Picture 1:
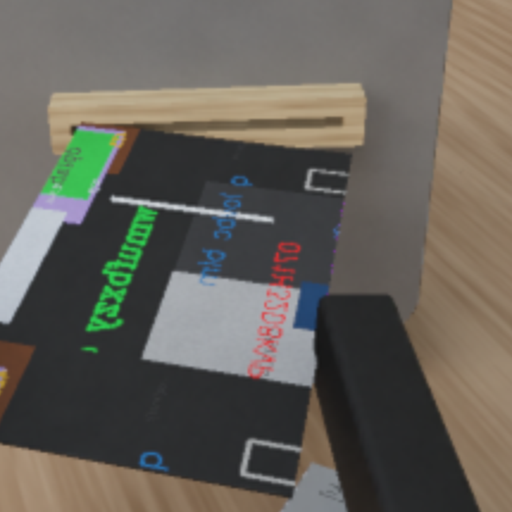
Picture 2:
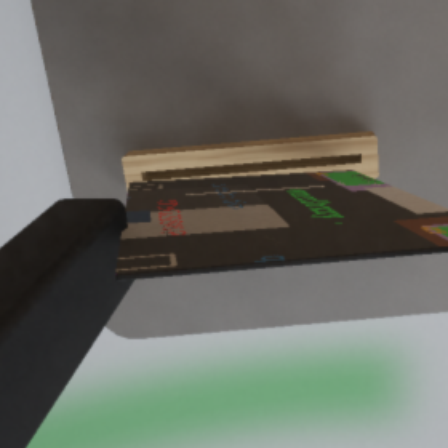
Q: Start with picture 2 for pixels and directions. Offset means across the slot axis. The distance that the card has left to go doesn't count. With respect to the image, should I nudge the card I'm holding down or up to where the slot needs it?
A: up
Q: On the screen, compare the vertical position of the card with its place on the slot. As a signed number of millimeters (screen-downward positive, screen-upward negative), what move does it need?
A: -0.8 mm
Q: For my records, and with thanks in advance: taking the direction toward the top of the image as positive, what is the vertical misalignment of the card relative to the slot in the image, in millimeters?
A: -0.8 mm
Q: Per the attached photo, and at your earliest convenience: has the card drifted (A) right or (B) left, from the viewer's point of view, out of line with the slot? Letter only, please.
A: B
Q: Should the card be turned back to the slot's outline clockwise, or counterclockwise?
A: counterclockwise
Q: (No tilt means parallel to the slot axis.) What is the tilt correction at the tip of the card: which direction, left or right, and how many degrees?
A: Right, 11°
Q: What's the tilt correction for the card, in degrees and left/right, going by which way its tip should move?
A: 11° right
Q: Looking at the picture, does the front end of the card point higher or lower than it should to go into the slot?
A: lower
